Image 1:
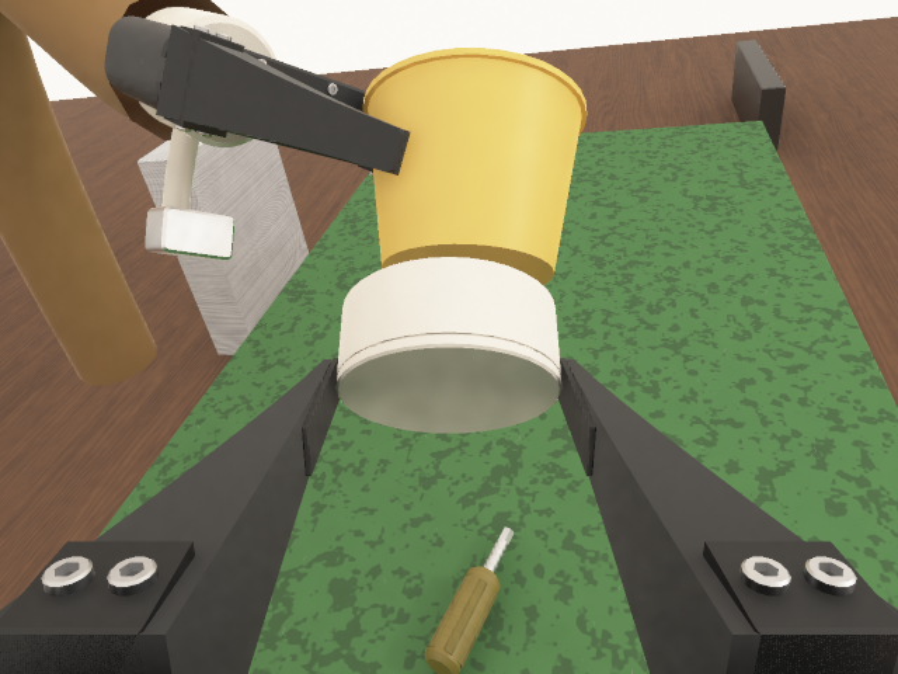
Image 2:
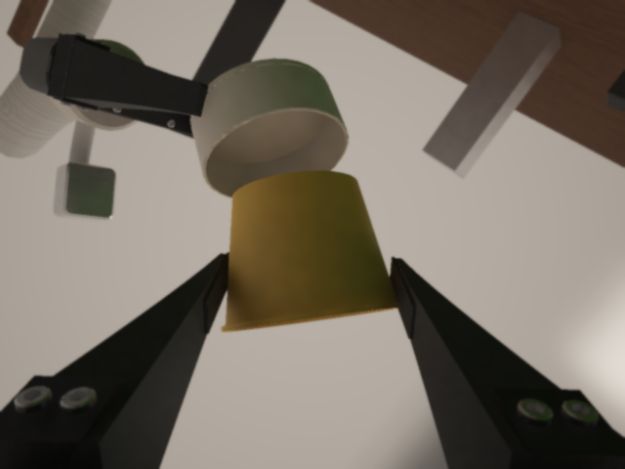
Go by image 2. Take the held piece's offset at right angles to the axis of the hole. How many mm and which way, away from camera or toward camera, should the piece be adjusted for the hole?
4.9 mm toward the camera.

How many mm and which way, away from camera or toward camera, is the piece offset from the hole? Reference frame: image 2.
4.9 mm away from the camera.

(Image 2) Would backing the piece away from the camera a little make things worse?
Yes

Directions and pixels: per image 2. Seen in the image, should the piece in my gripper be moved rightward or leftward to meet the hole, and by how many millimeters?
Leftward, 2.8 mm

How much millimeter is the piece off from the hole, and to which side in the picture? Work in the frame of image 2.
2.8 mm to the right

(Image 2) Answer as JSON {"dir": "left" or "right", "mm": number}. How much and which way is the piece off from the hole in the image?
{"dir": "right", "mm": 2.8}

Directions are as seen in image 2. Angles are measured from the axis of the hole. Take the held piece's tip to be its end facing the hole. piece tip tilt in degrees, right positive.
10

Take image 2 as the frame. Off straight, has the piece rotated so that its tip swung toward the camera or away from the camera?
Toward the camera

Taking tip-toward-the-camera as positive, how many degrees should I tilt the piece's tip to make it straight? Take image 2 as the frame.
-12 degrees

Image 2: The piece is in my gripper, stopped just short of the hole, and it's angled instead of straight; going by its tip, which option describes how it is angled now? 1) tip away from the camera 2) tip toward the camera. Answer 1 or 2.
2
